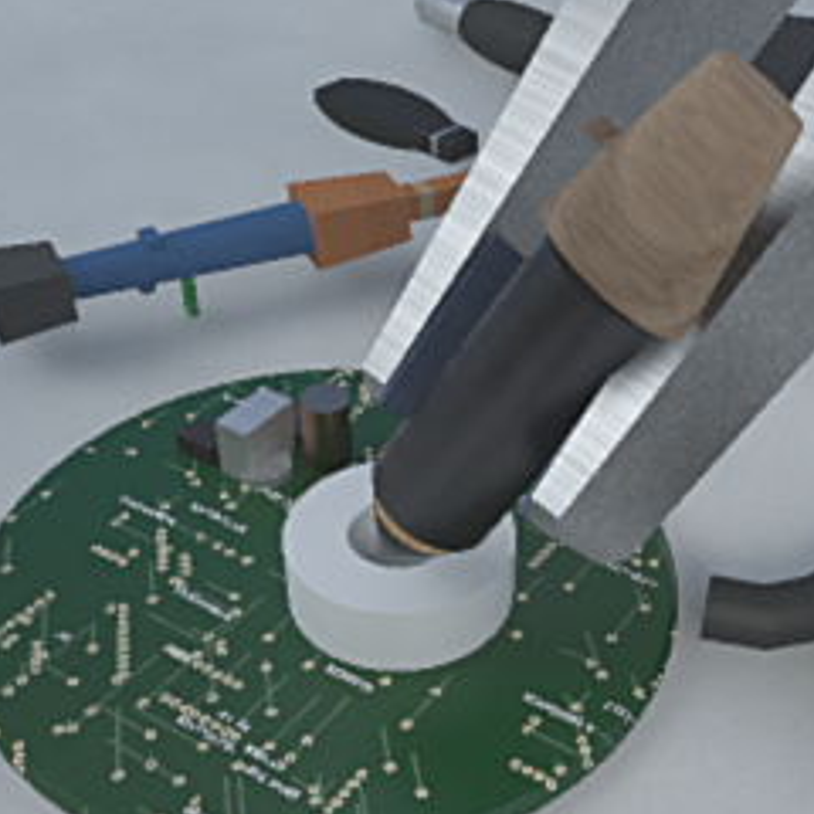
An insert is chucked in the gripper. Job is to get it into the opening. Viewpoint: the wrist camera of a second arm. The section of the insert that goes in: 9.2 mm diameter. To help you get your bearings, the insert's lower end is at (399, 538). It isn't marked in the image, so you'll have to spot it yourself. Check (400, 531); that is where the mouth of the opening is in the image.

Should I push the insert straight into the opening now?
Not yet. Swing the insert's tail end 28° to the left and 9° away from the viewer, pivoting on its tip. Move the insert 4.9 mm away from the viewer. Then push it straight in.
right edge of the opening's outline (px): (451, 529)
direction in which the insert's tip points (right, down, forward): [-0.53, 0.58, 0.62]
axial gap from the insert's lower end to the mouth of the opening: 3.5 mm
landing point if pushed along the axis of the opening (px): (400, 566)
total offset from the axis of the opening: 4.9 mm
